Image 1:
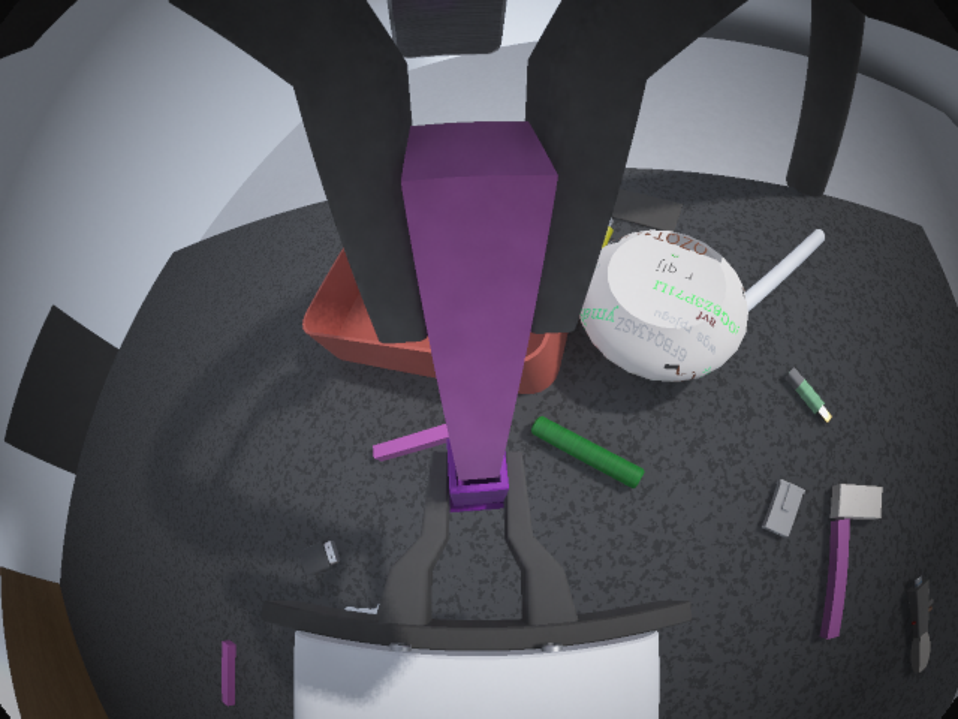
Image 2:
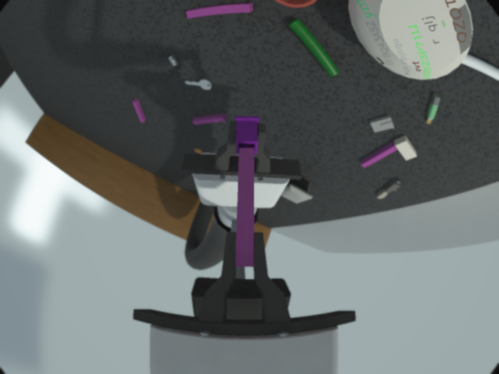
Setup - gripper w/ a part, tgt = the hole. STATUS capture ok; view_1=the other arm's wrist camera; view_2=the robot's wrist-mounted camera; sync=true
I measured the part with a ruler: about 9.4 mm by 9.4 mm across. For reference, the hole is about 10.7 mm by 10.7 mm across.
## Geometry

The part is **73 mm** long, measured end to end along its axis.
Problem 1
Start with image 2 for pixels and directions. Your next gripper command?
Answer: It's lined up and straight, so push it straight in.
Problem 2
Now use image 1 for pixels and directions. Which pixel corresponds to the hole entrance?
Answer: [477, 463]
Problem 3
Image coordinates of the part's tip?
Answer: [477, 459]
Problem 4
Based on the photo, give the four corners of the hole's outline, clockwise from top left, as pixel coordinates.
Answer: [453, 444], [496, 440], [501, 482], [456, 485]
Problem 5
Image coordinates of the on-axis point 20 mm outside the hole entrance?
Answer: [477, 435]
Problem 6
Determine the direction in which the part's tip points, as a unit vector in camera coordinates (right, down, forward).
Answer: [0.01, 0.52, 0.86]
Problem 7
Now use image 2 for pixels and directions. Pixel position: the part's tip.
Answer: [246, 152]
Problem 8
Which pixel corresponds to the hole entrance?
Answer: [246, 148]
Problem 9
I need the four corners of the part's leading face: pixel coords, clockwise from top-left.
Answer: [239, 147], [253, 148], [253, 156], [239, 155]
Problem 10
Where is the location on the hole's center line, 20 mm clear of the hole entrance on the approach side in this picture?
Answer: [246, 174]
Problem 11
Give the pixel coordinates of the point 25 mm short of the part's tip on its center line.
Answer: [245, 186]
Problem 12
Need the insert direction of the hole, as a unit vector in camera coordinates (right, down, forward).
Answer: [0.00, -0.92, 0.40]
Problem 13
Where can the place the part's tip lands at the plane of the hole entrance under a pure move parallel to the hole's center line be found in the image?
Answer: [246, 148]
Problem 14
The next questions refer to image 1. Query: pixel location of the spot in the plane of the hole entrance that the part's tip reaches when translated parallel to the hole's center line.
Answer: [477, 463]
